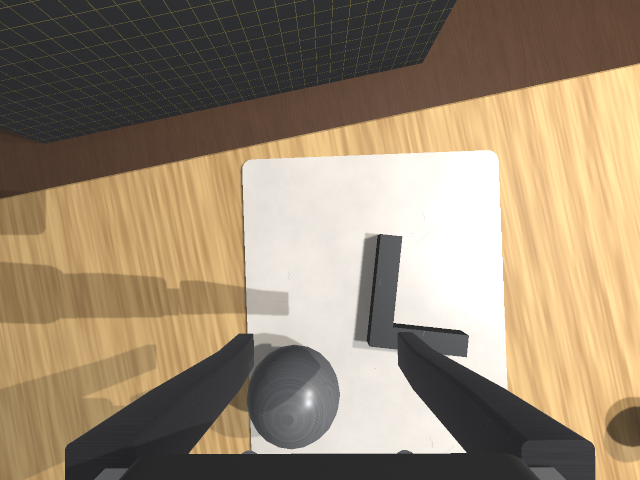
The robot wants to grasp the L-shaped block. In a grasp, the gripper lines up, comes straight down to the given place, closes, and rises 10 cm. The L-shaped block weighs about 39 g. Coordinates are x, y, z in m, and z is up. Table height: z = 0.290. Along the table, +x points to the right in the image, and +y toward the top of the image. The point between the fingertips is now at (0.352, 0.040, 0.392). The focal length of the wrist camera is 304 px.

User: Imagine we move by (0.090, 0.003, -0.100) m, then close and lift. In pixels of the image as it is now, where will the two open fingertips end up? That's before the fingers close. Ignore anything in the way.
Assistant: (382, 306) and (473, 305)

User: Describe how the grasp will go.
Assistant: A finger hits the L-shaped block on the way in.

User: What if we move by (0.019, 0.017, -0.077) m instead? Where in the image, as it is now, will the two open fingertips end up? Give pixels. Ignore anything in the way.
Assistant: (299, 295) and (398, 294)

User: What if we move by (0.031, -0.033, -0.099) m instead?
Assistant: (315, 348) and (405, 347)
